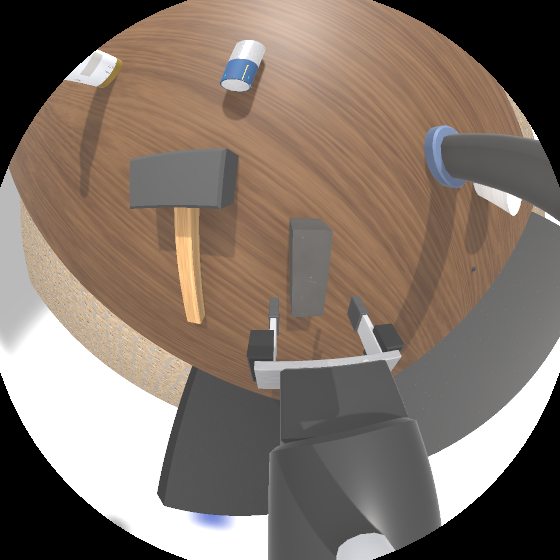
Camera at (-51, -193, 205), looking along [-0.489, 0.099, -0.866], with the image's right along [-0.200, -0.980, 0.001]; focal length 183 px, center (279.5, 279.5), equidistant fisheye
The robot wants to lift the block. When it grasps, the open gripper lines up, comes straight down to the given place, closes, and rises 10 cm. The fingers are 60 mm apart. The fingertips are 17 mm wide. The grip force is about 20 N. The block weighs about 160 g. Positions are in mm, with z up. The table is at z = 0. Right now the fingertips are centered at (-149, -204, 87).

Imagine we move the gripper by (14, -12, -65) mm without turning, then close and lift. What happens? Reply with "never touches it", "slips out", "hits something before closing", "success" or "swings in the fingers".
success
